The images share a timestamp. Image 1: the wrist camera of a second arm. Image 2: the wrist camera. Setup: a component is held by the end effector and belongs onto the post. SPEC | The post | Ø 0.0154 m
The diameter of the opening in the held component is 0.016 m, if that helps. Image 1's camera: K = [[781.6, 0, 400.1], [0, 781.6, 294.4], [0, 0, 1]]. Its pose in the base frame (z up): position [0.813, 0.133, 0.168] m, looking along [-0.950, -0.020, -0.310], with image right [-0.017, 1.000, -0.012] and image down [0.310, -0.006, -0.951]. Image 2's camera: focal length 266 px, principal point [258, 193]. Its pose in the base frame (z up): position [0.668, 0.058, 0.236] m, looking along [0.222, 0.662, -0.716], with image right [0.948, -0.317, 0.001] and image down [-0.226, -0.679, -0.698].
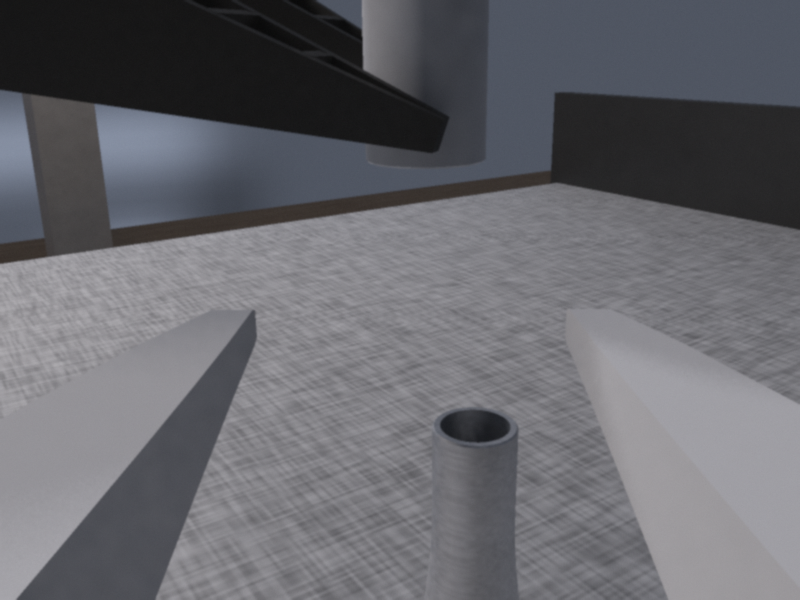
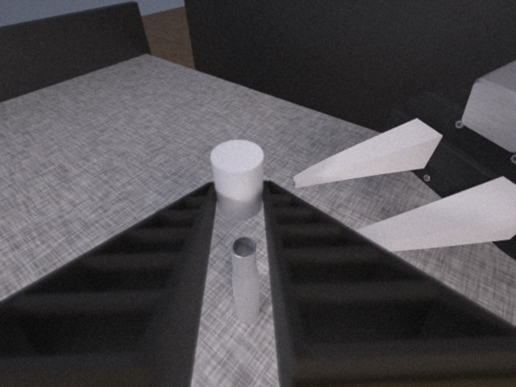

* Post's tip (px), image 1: [475, 425]
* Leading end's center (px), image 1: [425, 160]
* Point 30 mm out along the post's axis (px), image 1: [478, 263]
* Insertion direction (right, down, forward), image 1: [0.01, 0.95, 0.31]
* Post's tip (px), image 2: [243, 246]
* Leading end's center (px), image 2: [240, 203]
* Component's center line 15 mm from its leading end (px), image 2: [238, 178]
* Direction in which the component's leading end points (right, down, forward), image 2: [0.00, 0.70, 0.72]
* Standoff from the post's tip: 47 mm
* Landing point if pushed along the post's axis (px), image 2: [244, 259]
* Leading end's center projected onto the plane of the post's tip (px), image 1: [426, 420]

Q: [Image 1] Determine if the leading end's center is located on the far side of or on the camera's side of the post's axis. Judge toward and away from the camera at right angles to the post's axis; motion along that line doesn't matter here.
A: Far side

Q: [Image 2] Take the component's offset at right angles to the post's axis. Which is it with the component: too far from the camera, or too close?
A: Too close to the camera, 9 mm.

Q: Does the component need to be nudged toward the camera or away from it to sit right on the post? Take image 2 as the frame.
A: Away from it

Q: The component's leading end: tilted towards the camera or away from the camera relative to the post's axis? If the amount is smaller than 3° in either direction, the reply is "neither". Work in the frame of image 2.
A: neither

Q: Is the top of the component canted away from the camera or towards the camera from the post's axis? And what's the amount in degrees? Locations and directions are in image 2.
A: 0°
